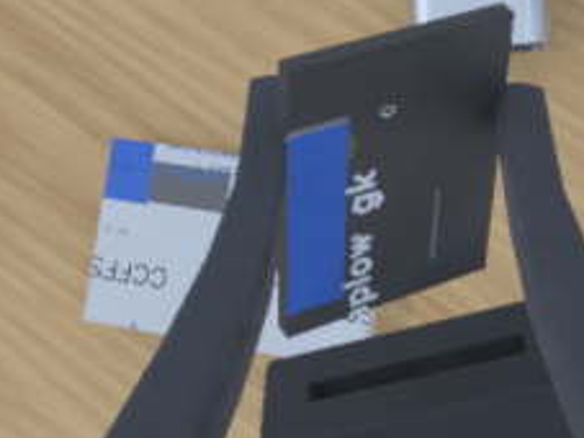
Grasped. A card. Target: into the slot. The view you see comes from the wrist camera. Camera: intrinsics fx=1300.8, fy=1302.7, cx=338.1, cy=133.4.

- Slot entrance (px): [414, 368]
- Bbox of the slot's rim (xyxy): [306, 332, 526, 403]
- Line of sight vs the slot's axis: 47°
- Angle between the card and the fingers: 90°
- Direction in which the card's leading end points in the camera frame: [-0.02, 0.82, 0.57]
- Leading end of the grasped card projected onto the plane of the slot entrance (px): [414, 367]
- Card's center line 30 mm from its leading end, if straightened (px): [286, 66]
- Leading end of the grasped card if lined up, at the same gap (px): [384, 298]
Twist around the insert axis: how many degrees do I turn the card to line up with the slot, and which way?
30°, clockwise
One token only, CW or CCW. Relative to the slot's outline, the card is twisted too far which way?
CCW
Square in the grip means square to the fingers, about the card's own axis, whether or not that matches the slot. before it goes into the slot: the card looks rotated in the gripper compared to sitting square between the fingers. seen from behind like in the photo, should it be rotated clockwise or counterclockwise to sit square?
clockwise
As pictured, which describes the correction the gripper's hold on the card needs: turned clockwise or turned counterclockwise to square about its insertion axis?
It needs to be turned clockwise.
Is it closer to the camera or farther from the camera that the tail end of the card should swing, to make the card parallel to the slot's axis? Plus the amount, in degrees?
Farther, 6°
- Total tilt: 20°
